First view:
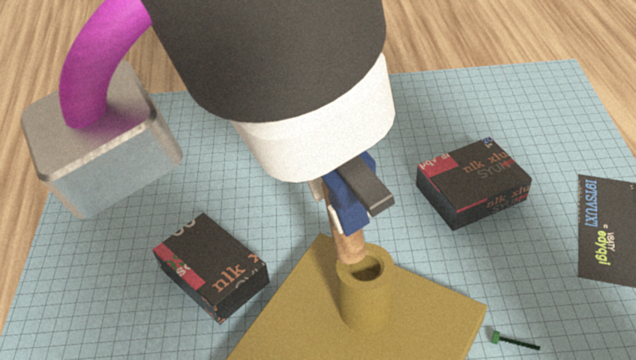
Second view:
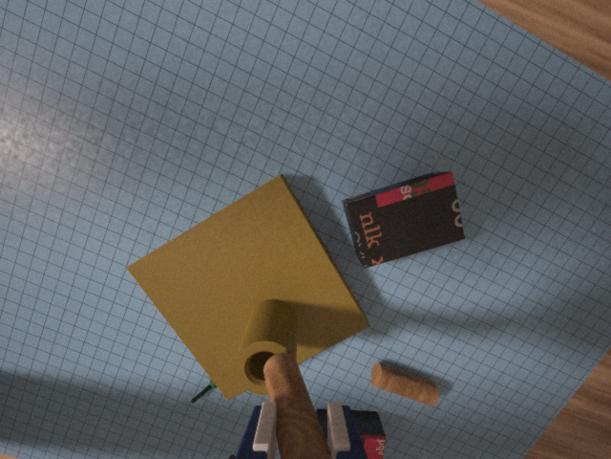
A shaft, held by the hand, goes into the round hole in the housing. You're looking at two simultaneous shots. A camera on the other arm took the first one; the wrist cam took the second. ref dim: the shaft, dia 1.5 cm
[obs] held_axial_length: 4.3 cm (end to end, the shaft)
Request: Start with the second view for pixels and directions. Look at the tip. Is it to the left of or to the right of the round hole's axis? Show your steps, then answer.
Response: Tip at (280, 367), round hole at (265, 368)
Gap along the axis ≈ 3.5 mm
Pushed straight in, it lands at (281, 362)
Its miss has a component of 14.9 px to the right
Scale that way ≈ 2.18 px/mm
Offset = 14.9 / 2.18 = 6.8 mm
So: right
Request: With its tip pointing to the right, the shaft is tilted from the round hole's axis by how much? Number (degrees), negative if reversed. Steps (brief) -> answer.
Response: Tip at (280, 367)
30 mm back along its center line: (298, 430)
If it were straight, that would be at (273, 433)
The difference has a component of 24.2 px to the right
At about 2.98 px/mm, that's 24.2 / 2.98 = 8.1 mm
Its back end leans asin(8.1 / 30) = 16° that way, so its tip points to the left
So: -16
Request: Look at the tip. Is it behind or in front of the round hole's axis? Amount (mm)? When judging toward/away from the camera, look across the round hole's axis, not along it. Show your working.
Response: The second view: tip at (280, 367), round hole at (265, 368)
The first view: tip at (351, 254), round hole at (365, 265)
Let g be the gap along the axis, d the offset away from the second view's camera, and s the offset to the right in the second view
s ≈ 6.8 mm
In the second view it looks -1.3 mm out along the axis: 0.65 g + 0.76 d - 0.03 s = -1.3
In the first view it looks -6.8 mm across the axis (right is positive): 0.92 d - 0.39 s = -6.8
Solving: g = 3.6 mm, d = -4.5 mm
So: in front, 4.5 mm
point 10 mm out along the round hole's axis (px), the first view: (365, 253)
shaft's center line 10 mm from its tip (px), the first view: (348, 238)
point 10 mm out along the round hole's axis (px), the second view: (261, 386)
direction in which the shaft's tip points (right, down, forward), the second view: [-0.28, -0.20, 0.94]
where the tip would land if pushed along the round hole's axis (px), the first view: (351, 258)
